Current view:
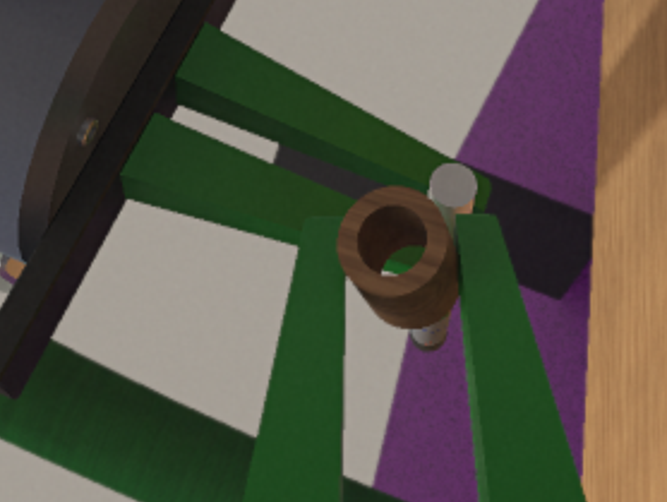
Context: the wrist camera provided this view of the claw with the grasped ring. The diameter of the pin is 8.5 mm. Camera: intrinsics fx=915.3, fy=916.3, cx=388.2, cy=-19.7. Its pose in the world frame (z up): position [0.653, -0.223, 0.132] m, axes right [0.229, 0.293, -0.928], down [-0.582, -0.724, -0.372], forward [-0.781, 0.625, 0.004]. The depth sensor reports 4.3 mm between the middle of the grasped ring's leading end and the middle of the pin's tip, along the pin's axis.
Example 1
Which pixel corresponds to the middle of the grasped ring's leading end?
[412, 277]
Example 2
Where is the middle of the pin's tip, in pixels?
[453, 184]
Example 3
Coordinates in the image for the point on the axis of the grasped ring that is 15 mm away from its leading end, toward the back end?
[396, 247]
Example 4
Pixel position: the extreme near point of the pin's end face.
[450, 206]
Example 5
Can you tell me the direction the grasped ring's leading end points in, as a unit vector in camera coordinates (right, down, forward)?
[0.19, 0.56, 0.81]
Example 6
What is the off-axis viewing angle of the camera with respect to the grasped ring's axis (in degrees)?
19 degrees
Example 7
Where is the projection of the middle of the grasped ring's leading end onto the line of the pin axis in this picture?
[455, 174]
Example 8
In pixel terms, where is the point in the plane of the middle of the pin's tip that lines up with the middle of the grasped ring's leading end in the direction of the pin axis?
[411, 285]
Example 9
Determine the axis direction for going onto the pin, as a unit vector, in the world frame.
[-0.98, 0.08, -0.20]
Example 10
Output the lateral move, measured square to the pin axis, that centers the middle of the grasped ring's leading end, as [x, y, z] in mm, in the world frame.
[1.9, 19.5, -1.7]
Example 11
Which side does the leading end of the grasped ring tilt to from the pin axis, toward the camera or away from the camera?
away
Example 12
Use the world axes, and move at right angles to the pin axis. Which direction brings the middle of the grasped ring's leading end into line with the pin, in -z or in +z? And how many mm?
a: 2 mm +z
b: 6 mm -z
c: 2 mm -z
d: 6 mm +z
c
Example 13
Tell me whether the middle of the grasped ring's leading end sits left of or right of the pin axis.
left
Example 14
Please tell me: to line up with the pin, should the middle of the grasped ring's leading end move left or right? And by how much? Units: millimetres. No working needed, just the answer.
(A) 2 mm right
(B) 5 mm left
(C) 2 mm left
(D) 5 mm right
D
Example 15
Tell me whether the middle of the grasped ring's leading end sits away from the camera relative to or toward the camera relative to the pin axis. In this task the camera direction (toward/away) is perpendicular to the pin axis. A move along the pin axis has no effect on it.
toward
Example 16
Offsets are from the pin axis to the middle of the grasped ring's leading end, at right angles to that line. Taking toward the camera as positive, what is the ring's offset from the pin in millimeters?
19 mm
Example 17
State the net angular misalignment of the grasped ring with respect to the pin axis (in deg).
11 degrees
